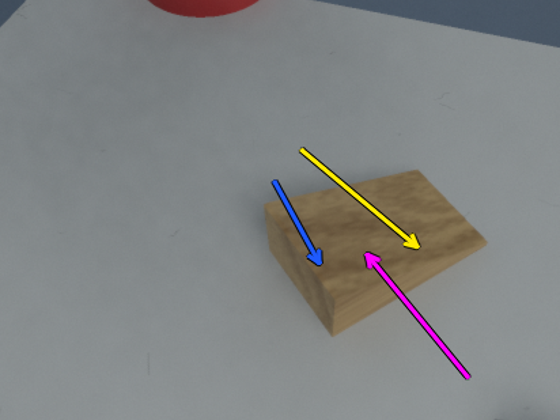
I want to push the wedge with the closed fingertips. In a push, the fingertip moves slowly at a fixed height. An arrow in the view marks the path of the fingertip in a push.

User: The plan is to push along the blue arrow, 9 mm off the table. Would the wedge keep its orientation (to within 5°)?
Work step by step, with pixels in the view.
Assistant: The push goes from (274, 182) to (319, 263).
In the view, it goes mostly down.
The center of mass is at (358, 245).
The push's line passes left of the center of mass.
Pushing down, left of the center of mass, turns it counterclockwise.
Answer: No.
